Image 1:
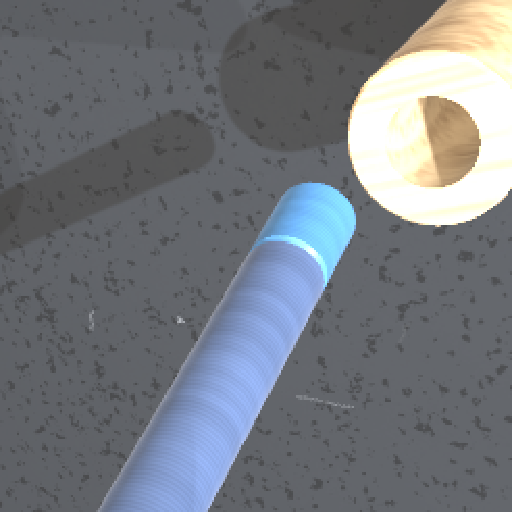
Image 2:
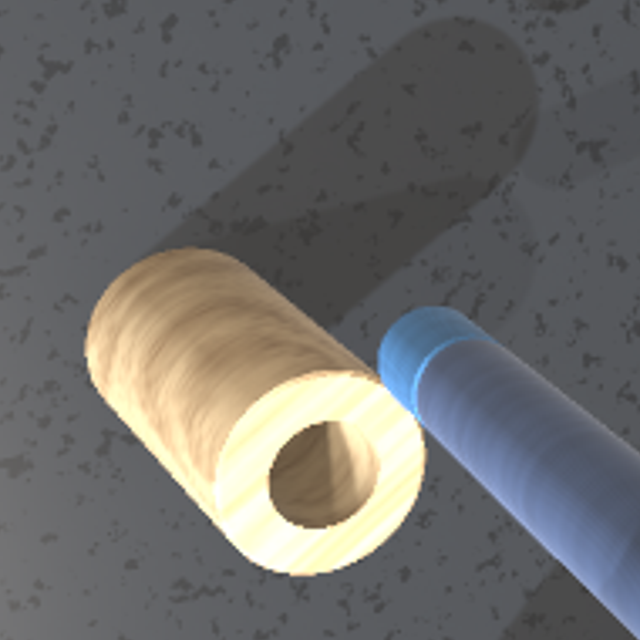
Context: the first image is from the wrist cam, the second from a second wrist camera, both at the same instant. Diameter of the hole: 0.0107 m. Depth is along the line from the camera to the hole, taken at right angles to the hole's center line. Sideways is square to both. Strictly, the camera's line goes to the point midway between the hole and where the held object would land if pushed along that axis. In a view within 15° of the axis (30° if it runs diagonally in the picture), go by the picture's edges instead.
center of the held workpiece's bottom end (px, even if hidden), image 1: [318, 213]
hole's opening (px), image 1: [431, 143]
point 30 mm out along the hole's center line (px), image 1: [318, 272]
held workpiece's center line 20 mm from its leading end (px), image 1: [260, 317]
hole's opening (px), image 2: [325, 475]
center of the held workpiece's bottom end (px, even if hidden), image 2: [427, 355]
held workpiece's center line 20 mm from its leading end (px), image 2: [500, 419]
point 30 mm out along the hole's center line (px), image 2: [471, 615]
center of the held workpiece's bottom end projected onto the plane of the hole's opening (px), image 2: [412, 342]
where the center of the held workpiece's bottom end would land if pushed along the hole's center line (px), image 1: [329, 200]

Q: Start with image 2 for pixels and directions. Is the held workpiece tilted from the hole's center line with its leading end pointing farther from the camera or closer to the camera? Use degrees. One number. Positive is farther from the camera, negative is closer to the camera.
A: 9

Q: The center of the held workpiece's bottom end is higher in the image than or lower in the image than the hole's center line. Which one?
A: higher

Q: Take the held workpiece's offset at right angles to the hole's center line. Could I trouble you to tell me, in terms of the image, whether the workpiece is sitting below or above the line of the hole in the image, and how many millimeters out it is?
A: Above, 14.2 mm

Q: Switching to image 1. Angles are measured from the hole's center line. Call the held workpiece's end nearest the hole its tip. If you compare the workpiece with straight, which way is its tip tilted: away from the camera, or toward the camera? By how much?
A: Toward the camera, 2 degrees

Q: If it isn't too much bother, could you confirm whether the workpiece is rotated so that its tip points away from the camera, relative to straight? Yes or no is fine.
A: No
